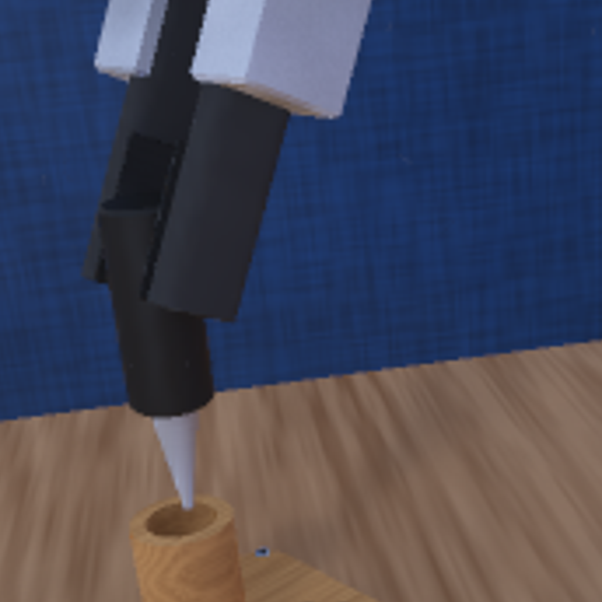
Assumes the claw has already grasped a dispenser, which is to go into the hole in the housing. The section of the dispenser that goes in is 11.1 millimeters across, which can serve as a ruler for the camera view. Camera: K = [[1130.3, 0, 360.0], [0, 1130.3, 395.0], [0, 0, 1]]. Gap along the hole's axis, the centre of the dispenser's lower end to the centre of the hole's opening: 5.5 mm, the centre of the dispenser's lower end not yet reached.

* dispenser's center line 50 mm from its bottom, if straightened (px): [155, 298]
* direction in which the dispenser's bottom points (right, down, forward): [0.08, 0.92, 0.38]
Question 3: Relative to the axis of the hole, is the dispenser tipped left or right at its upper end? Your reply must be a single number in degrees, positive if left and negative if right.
0
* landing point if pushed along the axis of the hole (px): [192, 527]
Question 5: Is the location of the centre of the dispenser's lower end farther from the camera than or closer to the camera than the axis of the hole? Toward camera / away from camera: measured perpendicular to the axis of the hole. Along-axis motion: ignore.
closer
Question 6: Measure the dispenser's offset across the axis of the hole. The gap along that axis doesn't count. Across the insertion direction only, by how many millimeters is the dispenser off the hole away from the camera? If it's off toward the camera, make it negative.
-5.2 mm
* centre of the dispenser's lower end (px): [188, 506]
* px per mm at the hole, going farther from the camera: 2.0
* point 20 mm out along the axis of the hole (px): [168, 442]
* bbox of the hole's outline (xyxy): [144, 501, 217, 537]
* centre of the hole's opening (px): [181, 519]
